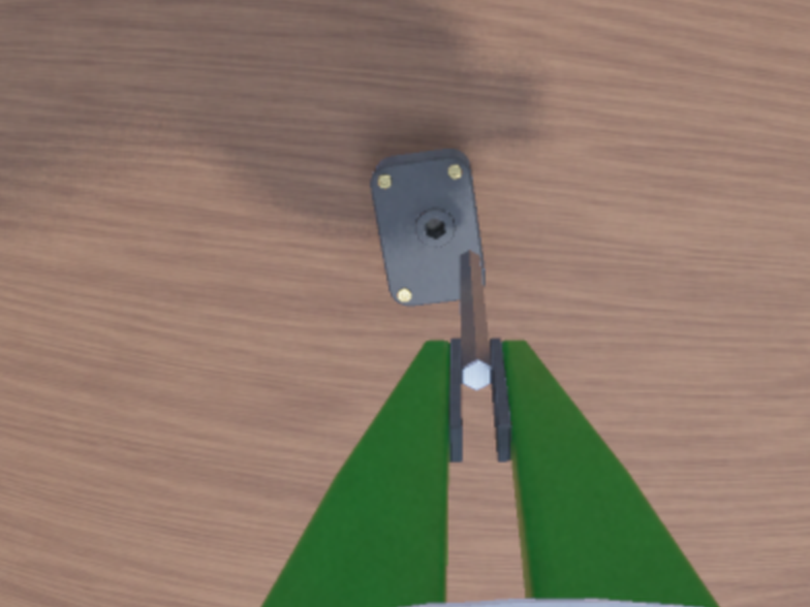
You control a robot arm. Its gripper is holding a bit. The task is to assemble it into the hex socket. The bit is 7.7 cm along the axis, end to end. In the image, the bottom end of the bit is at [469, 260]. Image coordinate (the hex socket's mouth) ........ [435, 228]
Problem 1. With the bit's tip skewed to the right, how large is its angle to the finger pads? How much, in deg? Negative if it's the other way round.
0
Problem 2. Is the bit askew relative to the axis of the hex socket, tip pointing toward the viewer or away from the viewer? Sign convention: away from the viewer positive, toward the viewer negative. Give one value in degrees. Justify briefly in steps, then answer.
Tip at [469, 260]
50 mm back along its center line: [473, 324]
If it were straight, that would be at [473, 333]
The difference has a component of 8.2 px toward the viewer
At about 3.74 px/mm, that's 8.2 / 3.74 = 2.2 mm
Its back end leans asin(2.2 / 50) = 3° that way, so its tip points away from the viewer
So: 3
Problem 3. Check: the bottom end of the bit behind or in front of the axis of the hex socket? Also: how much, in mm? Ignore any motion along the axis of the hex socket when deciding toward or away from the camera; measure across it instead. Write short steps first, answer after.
Tip at [469, 260], hex socket at [435, 228]
Gap along the axis ≈ 25.7 mm
Pushed straight in, it lands at [468, 233]
Its miss has a component of 4.5 px away from the viewer
Scale that way ≈ 2.81 px/mm
Offset = 4.5 / 2.81 = 1.6 mm
So: behind, 1.6 mm
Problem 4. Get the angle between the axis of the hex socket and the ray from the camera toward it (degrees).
18°
